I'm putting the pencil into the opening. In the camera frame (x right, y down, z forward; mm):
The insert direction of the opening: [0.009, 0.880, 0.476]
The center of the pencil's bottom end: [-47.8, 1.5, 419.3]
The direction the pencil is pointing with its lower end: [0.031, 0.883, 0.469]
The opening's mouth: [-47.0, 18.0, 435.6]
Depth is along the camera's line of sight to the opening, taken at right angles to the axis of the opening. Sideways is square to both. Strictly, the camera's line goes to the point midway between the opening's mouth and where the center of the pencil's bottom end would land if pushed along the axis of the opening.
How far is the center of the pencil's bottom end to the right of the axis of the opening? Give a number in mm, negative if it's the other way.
-1.5

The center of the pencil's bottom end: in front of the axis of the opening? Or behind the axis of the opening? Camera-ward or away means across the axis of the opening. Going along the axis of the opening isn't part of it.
In front

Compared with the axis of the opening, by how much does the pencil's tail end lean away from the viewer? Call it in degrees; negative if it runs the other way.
0.6

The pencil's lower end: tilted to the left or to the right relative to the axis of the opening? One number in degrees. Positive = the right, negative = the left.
1.2
